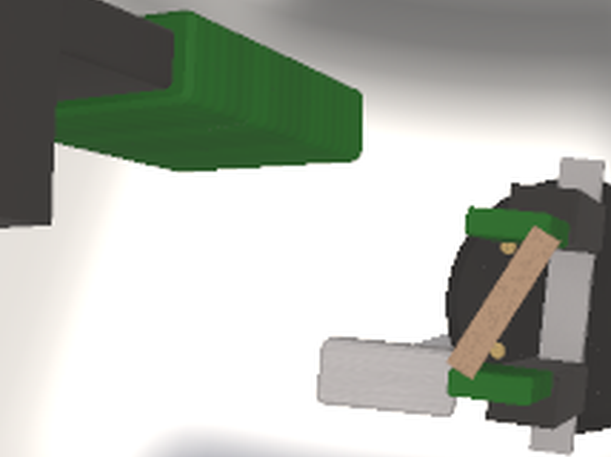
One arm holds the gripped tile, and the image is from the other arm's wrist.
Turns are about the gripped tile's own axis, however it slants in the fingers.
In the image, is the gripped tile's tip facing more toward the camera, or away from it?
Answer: toward

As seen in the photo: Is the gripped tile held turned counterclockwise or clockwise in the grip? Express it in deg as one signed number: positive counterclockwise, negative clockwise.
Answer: -26

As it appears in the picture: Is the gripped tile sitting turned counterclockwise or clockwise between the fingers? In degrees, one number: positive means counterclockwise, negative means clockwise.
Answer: -26

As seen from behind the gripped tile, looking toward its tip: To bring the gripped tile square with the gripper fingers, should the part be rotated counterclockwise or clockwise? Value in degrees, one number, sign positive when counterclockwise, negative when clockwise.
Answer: -26
